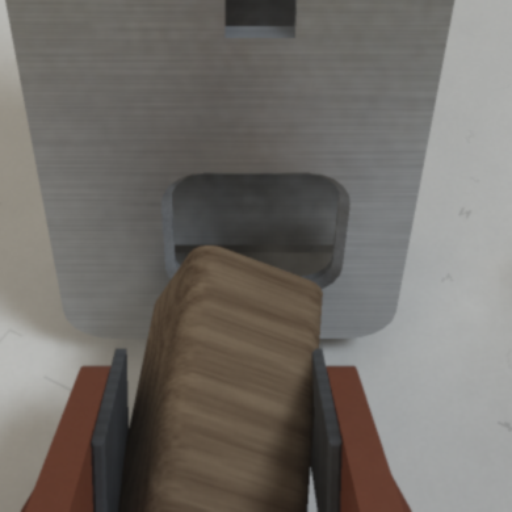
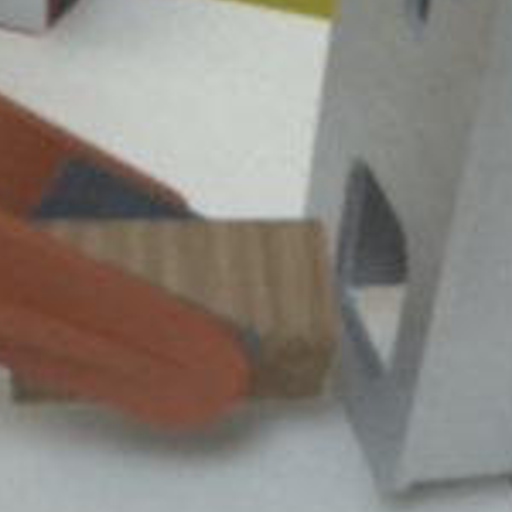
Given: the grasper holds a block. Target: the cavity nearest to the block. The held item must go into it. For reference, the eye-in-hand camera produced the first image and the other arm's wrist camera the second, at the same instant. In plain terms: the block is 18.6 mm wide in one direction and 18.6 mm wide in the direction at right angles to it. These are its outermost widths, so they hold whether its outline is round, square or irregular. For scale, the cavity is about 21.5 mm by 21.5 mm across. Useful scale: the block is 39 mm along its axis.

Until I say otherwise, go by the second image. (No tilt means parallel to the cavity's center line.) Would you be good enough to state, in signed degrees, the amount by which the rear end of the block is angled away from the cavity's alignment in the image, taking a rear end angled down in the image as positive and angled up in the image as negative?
-3°
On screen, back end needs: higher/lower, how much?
Lower, 3°
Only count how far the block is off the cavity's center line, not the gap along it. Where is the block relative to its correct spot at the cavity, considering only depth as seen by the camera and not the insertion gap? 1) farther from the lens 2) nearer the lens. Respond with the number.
1
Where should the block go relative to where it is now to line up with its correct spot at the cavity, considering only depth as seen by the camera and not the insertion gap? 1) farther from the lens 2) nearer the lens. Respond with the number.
2
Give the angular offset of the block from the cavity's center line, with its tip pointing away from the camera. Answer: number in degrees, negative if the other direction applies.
-7
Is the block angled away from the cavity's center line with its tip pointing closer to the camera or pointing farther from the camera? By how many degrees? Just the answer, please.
7° closer
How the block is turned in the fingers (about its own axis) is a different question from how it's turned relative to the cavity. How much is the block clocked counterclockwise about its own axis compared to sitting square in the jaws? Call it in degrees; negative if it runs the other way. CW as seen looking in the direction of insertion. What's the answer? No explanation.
-24
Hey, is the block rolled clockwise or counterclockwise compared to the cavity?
clockwise
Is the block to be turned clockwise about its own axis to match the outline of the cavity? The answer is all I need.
no
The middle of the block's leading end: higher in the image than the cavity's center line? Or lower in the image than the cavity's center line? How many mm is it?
5 mm lower
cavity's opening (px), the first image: [254, 237]
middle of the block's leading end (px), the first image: [236, 299]
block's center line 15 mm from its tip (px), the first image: [223, 398]
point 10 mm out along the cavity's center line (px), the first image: [256, 298]
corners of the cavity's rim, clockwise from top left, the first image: [169, 179], [343, 179], [331, 288], [175, 288]
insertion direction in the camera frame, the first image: [0.00, -0.70, 0.71]
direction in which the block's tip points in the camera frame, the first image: [0.12, -0.72, 0.68]
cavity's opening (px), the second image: [367, 270]
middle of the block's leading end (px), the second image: [319, 309]
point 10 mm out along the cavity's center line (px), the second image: [290, 275]
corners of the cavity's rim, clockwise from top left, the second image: [355, 152], [408, 247], [379, 392], [332, 290]
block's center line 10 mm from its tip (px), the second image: [242, 310]
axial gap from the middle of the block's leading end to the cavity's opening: 5 mm
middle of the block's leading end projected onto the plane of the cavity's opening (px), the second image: [353, 307]
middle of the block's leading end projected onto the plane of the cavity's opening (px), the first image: [236, 273]
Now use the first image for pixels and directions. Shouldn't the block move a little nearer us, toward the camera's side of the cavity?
Yes
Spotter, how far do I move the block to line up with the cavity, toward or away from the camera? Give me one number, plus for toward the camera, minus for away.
+7 mm
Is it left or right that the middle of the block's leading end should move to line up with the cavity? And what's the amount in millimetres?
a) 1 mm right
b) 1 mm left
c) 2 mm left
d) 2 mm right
d
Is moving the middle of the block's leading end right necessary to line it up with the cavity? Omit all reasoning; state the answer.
yes
